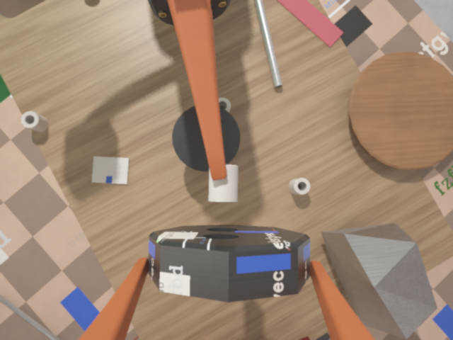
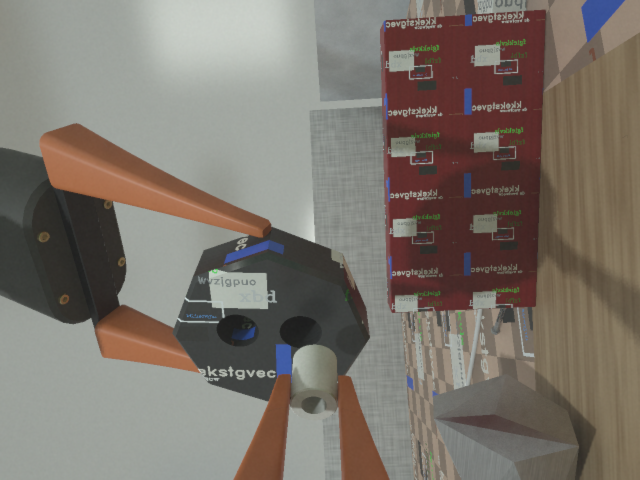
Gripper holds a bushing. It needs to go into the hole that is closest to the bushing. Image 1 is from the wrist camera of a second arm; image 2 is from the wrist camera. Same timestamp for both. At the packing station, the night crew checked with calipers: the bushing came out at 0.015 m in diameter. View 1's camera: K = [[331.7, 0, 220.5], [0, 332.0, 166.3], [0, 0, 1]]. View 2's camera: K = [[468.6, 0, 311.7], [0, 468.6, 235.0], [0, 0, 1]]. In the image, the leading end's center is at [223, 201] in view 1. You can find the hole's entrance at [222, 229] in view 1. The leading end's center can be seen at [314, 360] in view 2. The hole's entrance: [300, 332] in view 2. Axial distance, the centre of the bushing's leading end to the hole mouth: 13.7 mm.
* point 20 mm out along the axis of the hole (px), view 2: [298, 374]
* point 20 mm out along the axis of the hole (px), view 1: [222, 189]
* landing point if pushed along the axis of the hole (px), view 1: [222, 228]

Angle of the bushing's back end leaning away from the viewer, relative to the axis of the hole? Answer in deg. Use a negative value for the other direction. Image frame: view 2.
1
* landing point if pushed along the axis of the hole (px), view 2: [315, 333]
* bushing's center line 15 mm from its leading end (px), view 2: [314, 396]
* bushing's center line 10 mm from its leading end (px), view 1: [223, 181]
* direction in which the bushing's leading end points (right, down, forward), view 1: [-0.02, 1.00, -0.06]

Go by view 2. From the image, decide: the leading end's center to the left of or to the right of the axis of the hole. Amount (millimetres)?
right, 5.4 mm

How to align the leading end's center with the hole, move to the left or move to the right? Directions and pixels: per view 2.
left
